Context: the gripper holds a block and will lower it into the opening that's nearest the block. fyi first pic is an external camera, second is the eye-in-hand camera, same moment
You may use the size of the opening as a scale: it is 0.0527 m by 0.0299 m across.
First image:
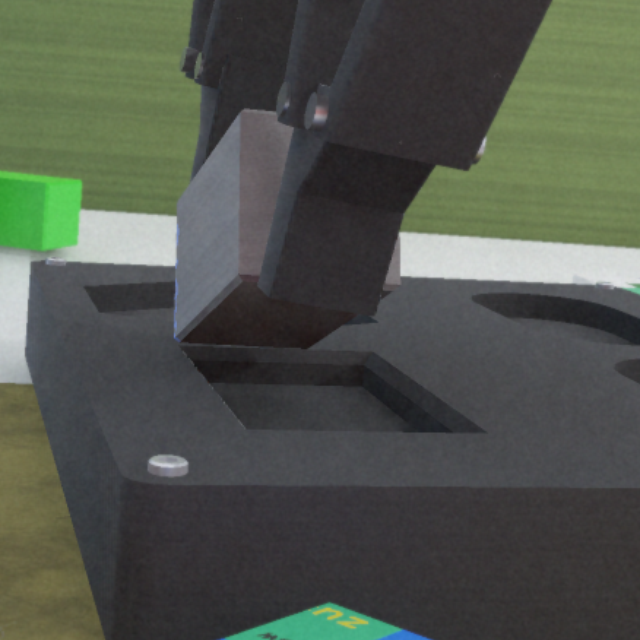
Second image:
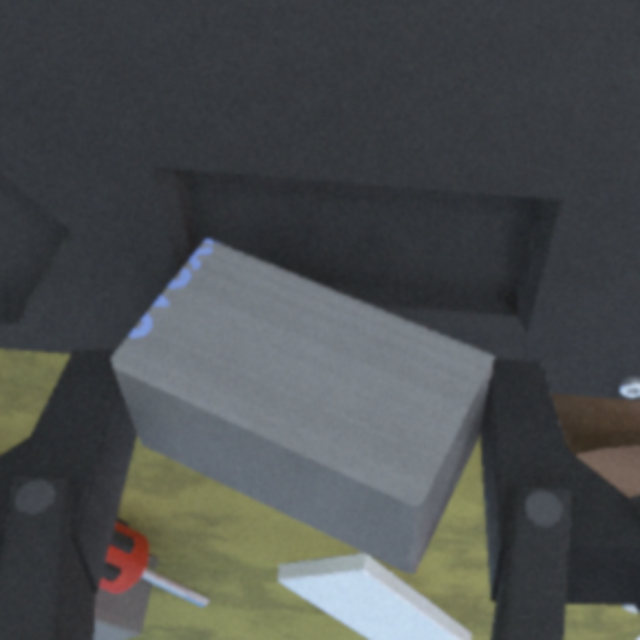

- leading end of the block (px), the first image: x=278, y=318
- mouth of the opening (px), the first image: x=317, y=385
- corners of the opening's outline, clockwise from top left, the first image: x=191, y=348, x=365, y=353, x=470, y=429, x=256, y=426
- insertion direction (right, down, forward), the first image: [-0.08, 0.99, 0.09]
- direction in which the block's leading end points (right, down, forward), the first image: [0.00, 0.96, -0.27]
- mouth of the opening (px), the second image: x=356, y=257
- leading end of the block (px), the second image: x=347, y=337
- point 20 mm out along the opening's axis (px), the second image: x=342, y=372
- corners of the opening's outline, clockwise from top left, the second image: x=169, y=178, x=545, y=208, x=516, y=326, x=195, y=300
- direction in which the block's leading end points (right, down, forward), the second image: [0.43, -0.68, 0.60]
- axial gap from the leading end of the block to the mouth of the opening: 0.0099 m
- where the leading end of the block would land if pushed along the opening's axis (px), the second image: x=353, y=283
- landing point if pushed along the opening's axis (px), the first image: x=273, y=383
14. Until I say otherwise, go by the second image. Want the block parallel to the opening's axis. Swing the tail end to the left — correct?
no
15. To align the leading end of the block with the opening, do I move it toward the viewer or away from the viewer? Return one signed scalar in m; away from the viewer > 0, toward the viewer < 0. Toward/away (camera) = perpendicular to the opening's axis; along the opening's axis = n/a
-0.0068
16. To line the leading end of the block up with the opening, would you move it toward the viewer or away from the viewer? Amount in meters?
0.0068 m toward
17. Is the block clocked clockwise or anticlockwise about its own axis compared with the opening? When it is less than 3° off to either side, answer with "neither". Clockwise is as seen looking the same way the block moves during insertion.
neither
